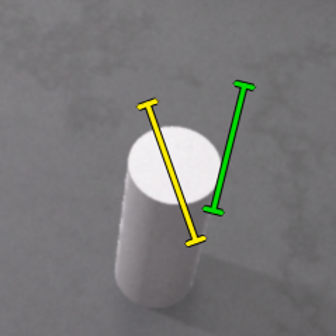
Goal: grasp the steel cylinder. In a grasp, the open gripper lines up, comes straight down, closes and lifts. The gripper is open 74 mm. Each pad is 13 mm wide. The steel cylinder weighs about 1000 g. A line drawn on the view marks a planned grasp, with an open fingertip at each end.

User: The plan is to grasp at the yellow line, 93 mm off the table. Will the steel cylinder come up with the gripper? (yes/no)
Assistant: yes
